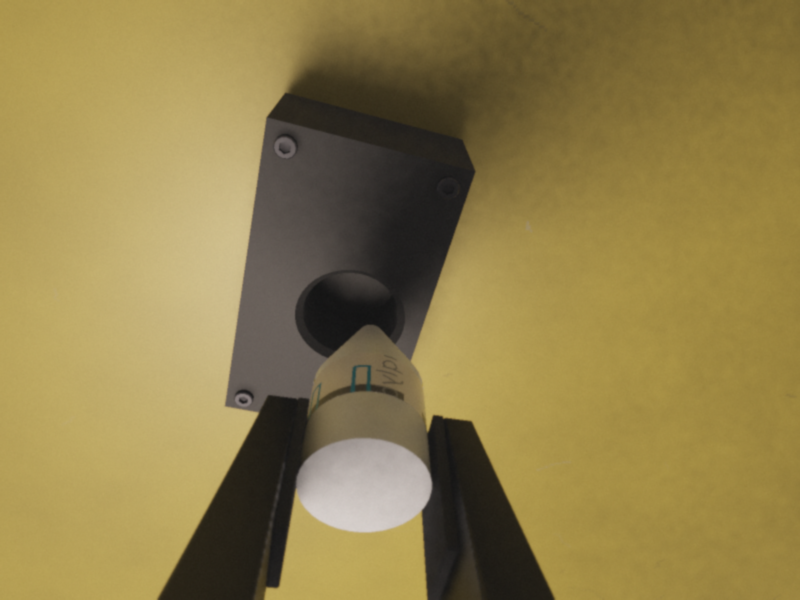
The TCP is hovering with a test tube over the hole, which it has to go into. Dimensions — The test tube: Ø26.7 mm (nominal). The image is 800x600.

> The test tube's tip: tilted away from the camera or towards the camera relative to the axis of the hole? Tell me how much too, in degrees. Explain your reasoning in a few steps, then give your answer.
If it were straight, the test tube would be seen about 34° from end-on
It's seen about 34° from end-on
Its tail end leans 34 - 34 = 0°
Answer: 0 deg
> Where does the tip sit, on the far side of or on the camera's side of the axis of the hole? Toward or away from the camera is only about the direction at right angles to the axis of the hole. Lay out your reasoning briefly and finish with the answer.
Tip at [370, 334], hole at [350, 318]
Gap along the axis ≈ 5.2 mm
Pushed straight in, it lands at [371, 324]
Its miss has a component of 4.6 px away from the camera
Scale that way ≈ 2.95 px/mm
Offset = 4.6 / 2.95 = 1.6 mm
Answer: Far side
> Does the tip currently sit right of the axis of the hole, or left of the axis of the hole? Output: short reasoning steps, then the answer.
Tip at [370, 334], hole at [350, 318]
Gap along the axis ≈ 5.2 mm
Pushed straight in, it lands at [371, 324]
Its miss has a component of 21.2 px right
Scale that way ≈ 3.52 px/mm
Offset = 21.2 / 3.52 = 6.0 mm
Answer: Right
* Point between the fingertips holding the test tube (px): [366, 432]
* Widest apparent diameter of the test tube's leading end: 24 px
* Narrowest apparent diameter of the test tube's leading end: 20 px
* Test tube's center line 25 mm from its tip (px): [368, 393]
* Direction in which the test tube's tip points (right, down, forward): [-0.02, -0.51, 0.86]
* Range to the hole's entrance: 16.3 cm
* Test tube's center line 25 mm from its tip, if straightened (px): [368, 393]
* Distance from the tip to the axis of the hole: 6.2 mm
